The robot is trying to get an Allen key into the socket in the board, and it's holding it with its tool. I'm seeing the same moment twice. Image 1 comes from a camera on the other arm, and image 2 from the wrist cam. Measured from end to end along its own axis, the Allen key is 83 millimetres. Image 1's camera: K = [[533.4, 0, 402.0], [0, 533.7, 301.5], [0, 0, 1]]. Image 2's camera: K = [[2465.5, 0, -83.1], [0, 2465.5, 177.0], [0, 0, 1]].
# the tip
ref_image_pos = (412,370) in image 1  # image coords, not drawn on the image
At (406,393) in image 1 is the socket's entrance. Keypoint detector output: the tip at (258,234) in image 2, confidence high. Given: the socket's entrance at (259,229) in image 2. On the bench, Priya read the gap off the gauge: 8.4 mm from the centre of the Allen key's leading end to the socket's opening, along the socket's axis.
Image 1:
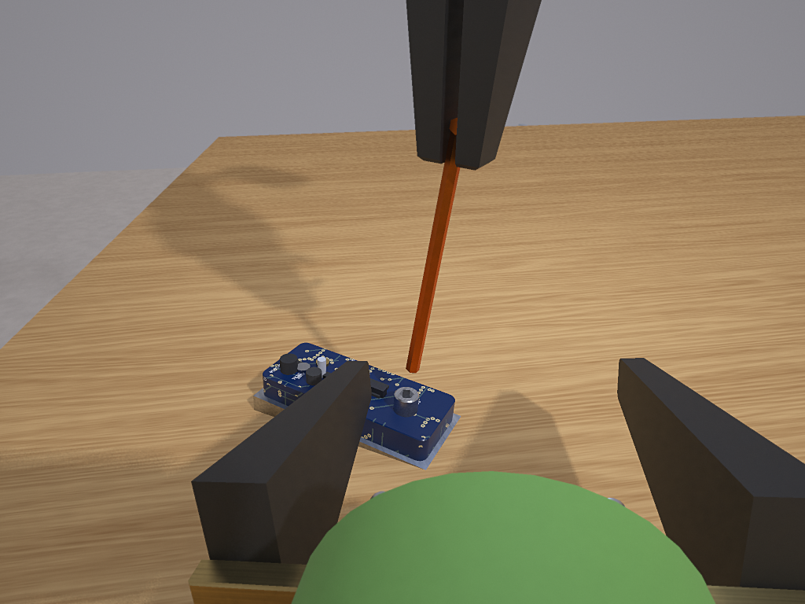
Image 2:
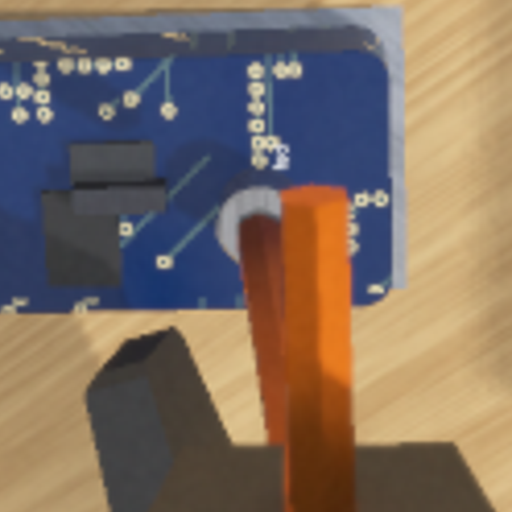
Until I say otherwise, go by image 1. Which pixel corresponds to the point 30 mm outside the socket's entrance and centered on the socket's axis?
(413,318)
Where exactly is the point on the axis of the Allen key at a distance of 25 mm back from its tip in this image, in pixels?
(424,305)
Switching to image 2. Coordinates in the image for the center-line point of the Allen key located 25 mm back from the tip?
(273,321)
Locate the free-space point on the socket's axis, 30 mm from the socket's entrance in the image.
(256,348)
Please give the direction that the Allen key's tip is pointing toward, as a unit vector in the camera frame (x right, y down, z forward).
[0.08, -0.28, 0.96]
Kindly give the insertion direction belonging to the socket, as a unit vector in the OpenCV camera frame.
[0.14, -0.33, 0.93]
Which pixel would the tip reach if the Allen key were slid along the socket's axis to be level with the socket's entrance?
(258,204)
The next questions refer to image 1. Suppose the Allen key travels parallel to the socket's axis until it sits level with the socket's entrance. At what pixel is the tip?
(410,389)
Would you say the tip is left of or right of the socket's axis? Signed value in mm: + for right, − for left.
1
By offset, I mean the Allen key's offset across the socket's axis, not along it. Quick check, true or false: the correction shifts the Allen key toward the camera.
True
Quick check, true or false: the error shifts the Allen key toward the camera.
False
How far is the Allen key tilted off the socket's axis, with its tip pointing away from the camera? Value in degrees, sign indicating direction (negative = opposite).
-1
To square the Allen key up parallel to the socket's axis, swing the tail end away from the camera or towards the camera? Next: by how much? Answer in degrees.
1° towards
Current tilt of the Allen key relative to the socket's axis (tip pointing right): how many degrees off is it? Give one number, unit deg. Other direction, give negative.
-5
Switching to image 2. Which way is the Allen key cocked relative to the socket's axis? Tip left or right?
left
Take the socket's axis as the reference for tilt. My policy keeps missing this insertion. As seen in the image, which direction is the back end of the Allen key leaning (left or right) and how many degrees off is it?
Right, 4 degrees
